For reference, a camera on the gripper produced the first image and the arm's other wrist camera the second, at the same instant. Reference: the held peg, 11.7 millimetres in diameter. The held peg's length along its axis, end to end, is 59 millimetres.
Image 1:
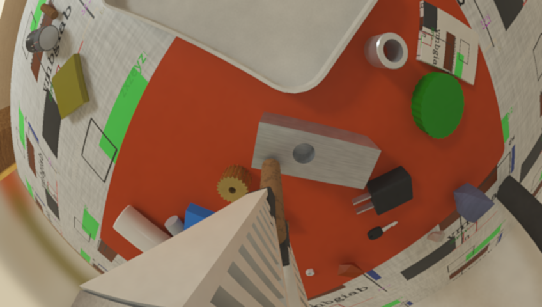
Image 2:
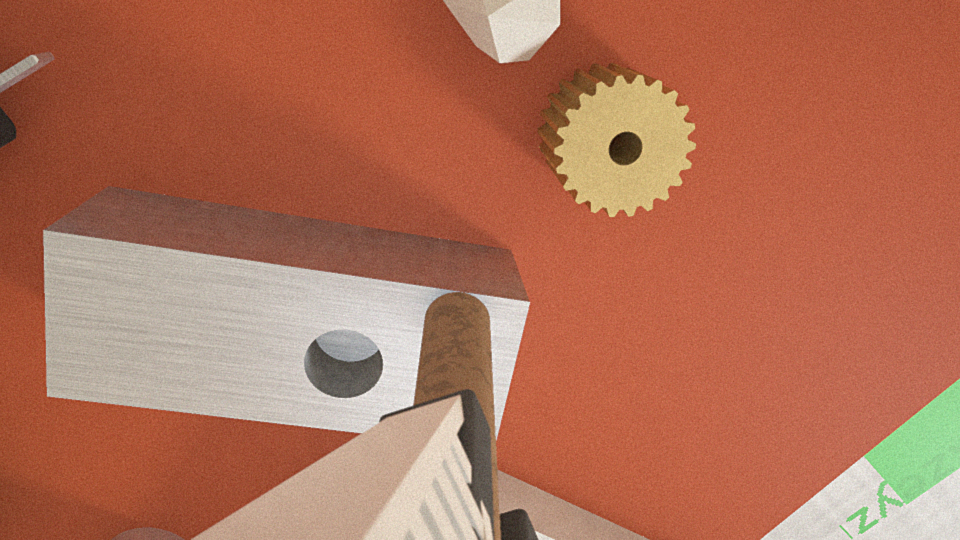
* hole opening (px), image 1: (304, 153)
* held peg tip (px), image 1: (270, 166)
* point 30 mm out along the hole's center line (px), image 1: (308, 179)
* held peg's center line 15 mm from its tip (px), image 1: (271, 178)
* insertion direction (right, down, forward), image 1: [0.07, -0.43, 0.90]
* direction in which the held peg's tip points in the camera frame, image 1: [0.00, -0.40, 0.92]
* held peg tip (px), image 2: (457, 321)
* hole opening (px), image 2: (343, 364)
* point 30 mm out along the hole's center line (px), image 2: (324, 468)
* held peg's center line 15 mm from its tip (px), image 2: (455, 366)
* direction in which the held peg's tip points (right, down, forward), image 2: [0.00, -0.40, 0.92]
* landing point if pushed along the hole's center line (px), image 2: (456, 316)
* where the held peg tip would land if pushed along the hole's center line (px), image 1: (271, 165)
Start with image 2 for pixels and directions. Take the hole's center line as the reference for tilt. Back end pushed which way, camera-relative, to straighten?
Toward the camera.
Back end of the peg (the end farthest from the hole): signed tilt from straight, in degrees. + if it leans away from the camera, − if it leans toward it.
2°
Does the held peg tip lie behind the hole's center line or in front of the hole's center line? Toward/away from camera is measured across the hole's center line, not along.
in front
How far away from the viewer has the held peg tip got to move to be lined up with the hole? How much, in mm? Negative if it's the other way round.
10.4
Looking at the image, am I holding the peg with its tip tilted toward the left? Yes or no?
No
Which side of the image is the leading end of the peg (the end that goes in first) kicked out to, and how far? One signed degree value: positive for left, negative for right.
-4°
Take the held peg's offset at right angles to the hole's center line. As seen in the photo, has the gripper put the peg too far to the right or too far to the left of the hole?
It has put it too far to the right.
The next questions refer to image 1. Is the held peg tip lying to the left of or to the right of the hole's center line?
left
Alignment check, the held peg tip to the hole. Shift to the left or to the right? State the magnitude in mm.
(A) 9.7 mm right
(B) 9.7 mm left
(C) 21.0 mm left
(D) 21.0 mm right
D
